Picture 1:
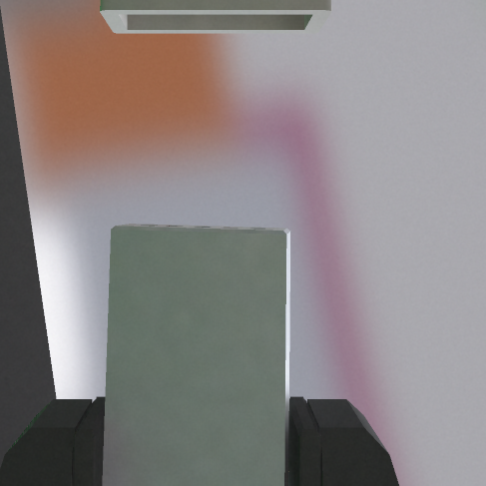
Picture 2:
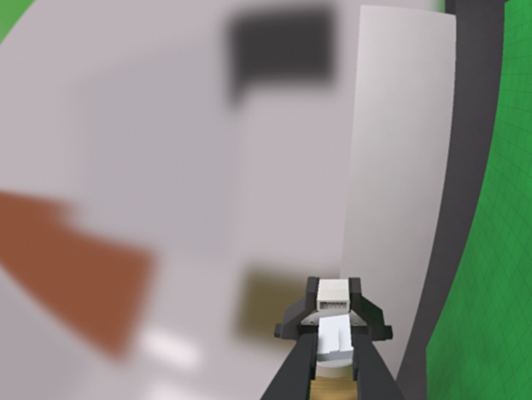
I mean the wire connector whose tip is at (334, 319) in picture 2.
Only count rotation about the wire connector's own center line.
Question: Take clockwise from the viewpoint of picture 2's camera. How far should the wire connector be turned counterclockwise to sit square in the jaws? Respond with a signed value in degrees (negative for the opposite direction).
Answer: -10

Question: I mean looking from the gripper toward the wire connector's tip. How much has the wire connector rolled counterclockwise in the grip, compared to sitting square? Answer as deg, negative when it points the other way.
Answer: 10

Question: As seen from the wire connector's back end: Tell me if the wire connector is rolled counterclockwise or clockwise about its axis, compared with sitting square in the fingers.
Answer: counterclockwise

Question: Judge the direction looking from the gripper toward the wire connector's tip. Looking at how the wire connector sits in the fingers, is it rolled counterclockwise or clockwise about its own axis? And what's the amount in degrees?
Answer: counterclockwise, 10 deg
